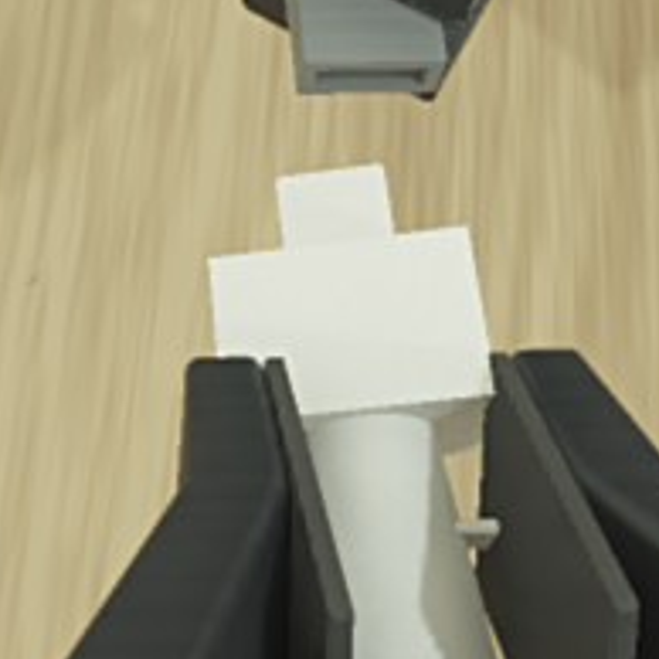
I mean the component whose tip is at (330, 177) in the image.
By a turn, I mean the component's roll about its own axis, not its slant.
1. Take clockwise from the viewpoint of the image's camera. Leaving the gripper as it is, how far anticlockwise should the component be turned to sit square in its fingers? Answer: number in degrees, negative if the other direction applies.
-13

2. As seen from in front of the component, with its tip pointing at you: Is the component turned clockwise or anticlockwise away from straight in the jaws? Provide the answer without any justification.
Clockwise

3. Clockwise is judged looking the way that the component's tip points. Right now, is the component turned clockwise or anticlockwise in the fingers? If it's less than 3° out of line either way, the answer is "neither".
Anticlockwise
